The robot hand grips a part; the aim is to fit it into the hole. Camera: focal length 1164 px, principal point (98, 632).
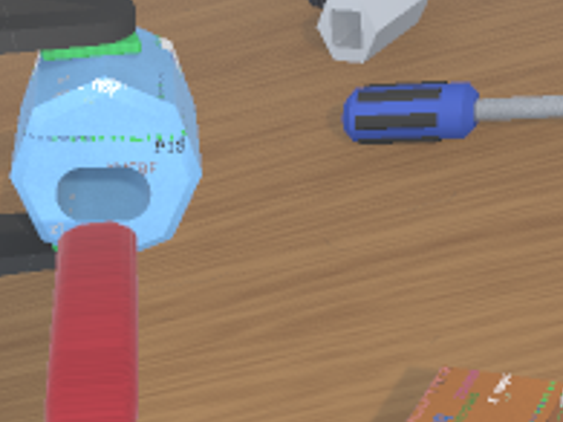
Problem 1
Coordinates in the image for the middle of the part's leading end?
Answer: (97, 232)

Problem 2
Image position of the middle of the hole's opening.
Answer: (103, 194)

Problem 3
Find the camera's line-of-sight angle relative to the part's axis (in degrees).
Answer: 28.7

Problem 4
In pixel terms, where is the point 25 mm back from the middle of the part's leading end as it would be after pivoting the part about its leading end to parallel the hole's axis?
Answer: (95, 305)

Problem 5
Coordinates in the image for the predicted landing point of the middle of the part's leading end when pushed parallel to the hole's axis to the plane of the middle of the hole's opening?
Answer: (100, 145)

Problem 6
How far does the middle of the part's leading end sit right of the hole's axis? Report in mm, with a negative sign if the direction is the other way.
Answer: -0.8

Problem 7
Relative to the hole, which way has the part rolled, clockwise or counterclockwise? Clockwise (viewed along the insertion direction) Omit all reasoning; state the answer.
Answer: Counterclockwise

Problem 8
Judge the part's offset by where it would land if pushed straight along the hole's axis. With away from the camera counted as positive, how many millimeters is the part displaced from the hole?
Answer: -10.4 mm

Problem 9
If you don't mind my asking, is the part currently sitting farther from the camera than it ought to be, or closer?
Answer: closer

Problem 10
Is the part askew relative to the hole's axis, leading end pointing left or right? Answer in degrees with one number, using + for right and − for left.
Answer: 0.0
